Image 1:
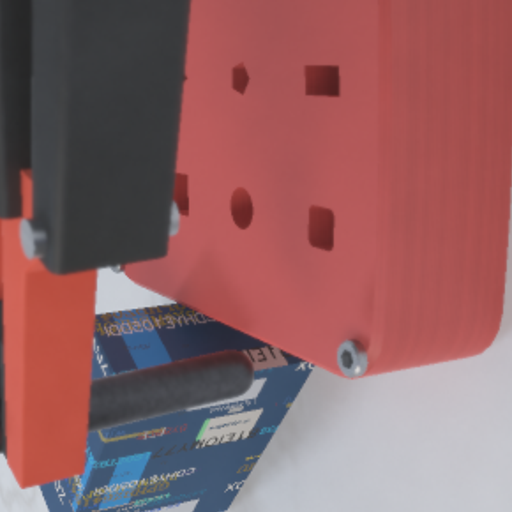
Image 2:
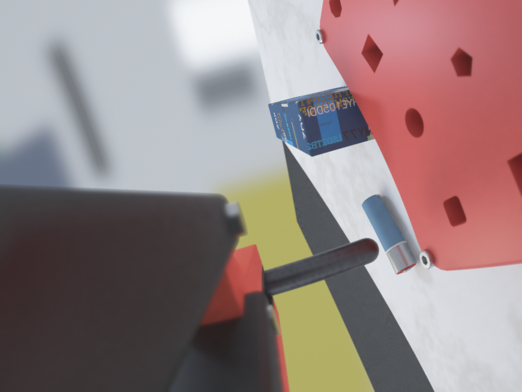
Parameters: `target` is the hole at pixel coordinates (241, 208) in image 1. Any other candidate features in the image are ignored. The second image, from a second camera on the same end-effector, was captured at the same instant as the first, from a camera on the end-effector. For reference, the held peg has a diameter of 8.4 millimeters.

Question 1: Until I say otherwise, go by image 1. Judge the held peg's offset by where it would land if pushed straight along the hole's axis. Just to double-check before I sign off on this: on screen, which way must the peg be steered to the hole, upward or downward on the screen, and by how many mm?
Upward, 30.4 mm
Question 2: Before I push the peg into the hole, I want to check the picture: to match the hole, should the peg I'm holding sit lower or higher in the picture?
higher
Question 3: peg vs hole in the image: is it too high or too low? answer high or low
low
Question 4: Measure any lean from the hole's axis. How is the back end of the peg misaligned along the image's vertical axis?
Tilted down
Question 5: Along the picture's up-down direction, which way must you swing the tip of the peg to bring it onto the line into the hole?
Downward
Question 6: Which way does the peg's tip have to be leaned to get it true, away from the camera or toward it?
Away
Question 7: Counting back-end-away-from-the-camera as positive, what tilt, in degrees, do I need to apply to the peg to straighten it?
-2 degrees
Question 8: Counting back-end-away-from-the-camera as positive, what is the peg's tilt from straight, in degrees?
2 degrees
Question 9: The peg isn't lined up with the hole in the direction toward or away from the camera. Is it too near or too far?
Too near
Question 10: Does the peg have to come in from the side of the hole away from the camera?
No
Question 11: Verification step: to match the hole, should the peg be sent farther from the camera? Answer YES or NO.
YES
